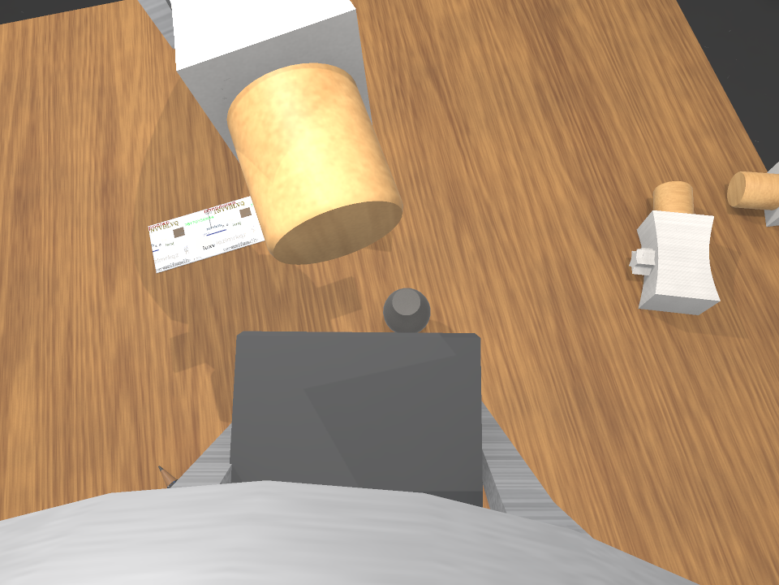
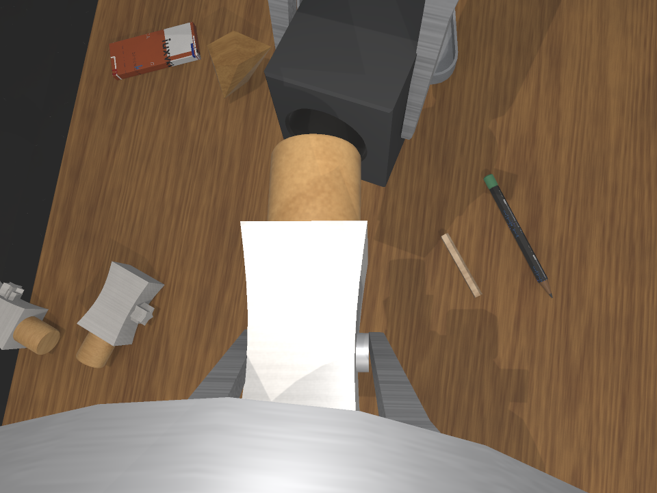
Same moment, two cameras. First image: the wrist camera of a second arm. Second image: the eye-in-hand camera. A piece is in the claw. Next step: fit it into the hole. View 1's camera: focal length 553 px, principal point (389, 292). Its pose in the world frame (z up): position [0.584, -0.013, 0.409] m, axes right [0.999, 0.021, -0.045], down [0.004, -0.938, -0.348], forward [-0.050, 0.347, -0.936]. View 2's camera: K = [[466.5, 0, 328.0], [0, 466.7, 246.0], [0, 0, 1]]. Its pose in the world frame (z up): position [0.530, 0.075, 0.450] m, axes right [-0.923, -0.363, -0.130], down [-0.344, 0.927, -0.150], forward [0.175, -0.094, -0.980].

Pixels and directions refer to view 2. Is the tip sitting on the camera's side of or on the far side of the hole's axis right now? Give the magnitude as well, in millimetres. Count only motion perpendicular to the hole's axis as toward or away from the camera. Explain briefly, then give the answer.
View 2: tip at (316, 155), hole at (325, 138)
View 1: tip at (339, 235), hole at (377, 342)
Let g be the gap along the axis, d the offset away from view 2's camera, and s the offset to the right in view 2
s ≈ -0.5 mm
In view 2 it looks 5.9 mm out along the axis: 0.88 g + 0.47 d = 5.9
In view 1 it looks 20.9 mm out along the axis: 1.0 g - 0.06 d - 0.02 s = 20.9
Solving: g = 19.5 mm, d = -23.9 mm
Answer: 23.9 mm to the camera's side
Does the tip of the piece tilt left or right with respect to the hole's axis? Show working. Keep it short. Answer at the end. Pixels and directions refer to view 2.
Tip at (316, 155)
50 mm back along its center line: (310, 314)
If it were straight, that would be at (247, 300)
The difference has a component of 62.7 px right
At about 3.51 px/mm, that's 62.7 / 3.51 = 17.9 mm
Its rear end leans asin(17.9 / 50) = 21° that way, so its tip points left
Answer: Left
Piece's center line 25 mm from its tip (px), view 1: (300, 128)
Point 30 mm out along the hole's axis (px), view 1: (379, 217)
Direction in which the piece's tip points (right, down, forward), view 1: [0.34, 0.91, -0.22]
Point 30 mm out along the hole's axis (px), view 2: (293, 207)
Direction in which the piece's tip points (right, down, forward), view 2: [0.02, -0.96, 0.27]
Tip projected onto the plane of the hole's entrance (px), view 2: (339, 106)
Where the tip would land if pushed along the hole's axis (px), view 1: (336, 333)
